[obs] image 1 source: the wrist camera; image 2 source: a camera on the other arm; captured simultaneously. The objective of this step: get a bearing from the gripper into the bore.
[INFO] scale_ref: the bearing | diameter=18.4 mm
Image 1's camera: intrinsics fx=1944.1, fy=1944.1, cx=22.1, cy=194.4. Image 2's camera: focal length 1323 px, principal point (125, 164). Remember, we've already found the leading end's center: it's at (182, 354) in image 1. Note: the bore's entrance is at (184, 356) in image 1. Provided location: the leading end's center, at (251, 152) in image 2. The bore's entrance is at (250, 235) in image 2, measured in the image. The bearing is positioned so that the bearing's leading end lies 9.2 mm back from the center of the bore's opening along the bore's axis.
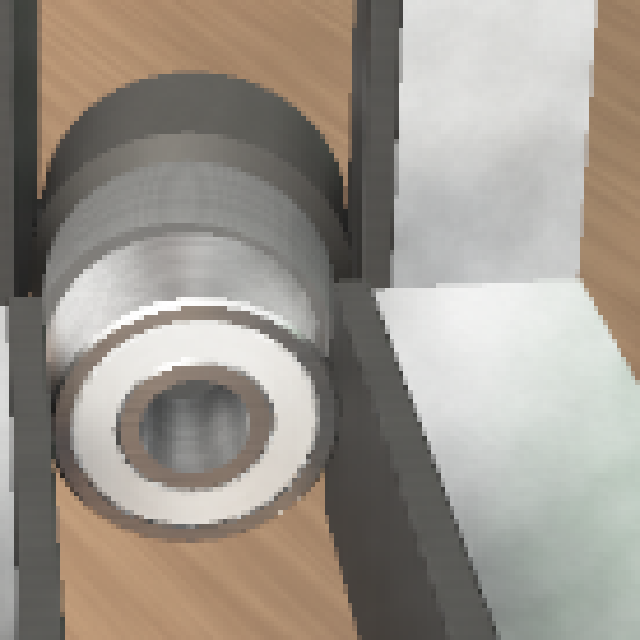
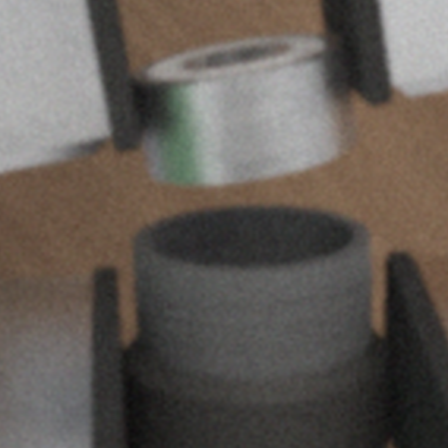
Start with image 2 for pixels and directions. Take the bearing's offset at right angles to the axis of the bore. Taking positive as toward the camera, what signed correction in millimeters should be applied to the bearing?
-6.0 mm
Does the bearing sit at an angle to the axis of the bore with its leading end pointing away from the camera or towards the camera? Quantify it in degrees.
Away, 1°
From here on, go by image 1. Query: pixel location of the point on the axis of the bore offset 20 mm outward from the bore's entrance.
(173, 526)
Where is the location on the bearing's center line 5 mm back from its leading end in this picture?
(189, 395)
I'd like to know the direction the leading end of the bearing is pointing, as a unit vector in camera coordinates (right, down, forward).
[-0.02, -0.46, 0.89]
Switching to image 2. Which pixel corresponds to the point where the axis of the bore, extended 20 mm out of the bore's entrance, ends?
(242, 19)
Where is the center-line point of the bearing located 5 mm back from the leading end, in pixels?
(242, 96)
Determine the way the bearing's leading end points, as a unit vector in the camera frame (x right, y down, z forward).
[0.18, 0.96, 0.23]
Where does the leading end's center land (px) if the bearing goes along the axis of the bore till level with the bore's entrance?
(255, 254)
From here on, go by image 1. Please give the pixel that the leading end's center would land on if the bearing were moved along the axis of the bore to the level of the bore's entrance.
(186, 284)
